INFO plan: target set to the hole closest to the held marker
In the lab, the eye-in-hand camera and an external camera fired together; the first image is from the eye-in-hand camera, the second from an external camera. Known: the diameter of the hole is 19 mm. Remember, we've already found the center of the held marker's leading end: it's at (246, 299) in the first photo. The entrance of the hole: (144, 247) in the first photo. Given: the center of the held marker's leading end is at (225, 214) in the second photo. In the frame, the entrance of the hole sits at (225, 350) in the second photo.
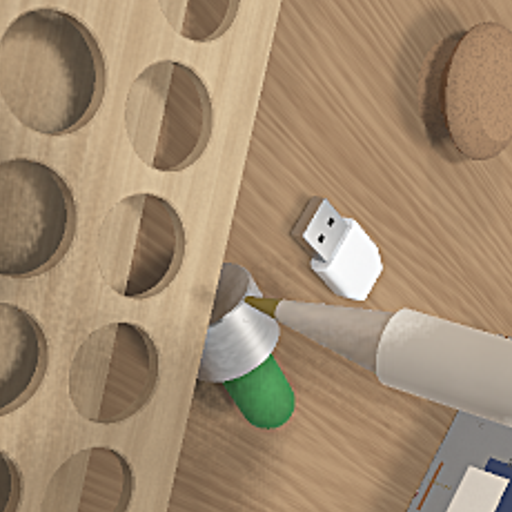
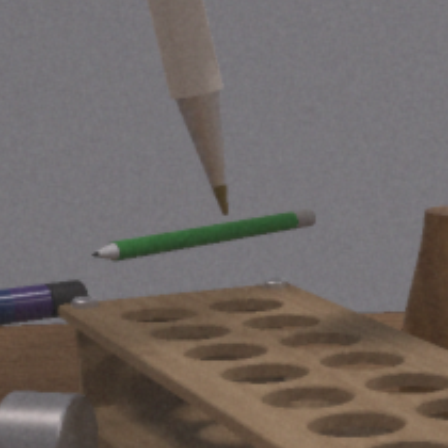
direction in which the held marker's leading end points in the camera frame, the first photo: [-0.88, -0.29, 0.38]
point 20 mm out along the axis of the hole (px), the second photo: (222, 265)
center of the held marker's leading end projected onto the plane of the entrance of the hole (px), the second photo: (231, 346)
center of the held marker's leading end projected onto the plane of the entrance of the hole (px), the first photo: (127, 265)
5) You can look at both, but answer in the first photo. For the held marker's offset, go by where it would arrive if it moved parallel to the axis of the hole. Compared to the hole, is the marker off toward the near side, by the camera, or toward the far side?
Toward the near side, 3 mm.
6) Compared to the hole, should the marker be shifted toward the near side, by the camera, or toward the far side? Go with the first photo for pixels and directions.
Toward the far side, 3 mm.
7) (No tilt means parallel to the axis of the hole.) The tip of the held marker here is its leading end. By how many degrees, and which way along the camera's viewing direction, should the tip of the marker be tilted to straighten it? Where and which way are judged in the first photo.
11° away from the camera
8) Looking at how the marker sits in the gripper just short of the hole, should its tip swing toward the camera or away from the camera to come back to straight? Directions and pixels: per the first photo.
Its tip should swing 11° away from the camera.
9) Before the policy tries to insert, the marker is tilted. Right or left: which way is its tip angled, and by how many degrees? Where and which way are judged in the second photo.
Right, 11 degrees
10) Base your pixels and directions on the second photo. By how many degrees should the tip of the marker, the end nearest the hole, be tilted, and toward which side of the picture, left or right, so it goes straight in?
11° to the left
